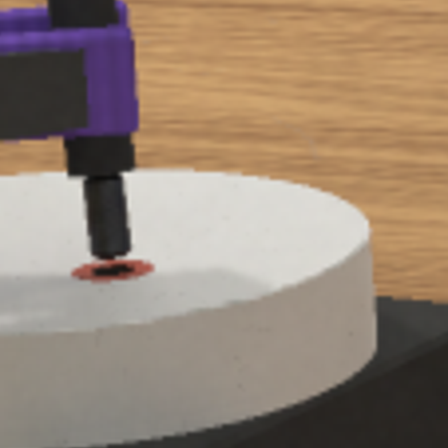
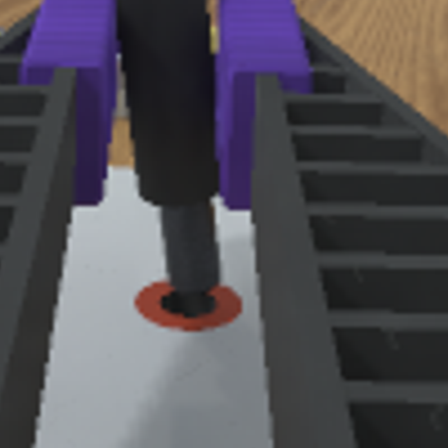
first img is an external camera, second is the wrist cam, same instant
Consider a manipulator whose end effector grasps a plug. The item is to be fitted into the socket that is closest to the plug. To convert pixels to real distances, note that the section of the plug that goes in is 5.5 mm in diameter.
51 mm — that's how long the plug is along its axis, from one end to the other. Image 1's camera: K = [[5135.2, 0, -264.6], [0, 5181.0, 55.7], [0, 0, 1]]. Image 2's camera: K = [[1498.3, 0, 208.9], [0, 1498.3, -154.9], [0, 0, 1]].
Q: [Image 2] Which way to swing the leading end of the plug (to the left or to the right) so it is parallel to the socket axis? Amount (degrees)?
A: 8° left

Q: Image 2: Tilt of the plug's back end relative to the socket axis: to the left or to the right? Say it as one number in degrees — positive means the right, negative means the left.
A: -8

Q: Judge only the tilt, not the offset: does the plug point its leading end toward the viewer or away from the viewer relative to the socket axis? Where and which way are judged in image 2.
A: away

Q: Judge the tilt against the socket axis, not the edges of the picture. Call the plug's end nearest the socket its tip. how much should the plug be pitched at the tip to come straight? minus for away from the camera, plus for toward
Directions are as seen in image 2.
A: +2°
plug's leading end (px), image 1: (112, 257)
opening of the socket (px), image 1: (112, 270)
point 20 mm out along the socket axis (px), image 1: (101, 119)
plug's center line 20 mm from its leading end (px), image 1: (94, 104)
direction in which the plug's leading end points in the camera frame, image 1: [0.12, 0.99, 0.05]
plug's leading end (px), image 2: (196, 286)
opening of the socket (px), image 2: (188, 303)
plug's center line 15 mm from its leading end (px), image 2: (178, 148)
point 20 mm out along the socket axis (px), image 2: (196, 114)
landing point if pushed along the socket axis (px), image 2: (195, 303)
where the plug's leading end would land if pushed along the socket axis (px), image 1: (113, 271)

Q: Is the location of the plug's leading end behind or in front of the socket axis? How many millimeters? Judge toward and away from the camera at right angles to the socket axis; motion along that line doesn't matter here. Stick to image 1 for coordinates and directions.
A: 1 mm in front
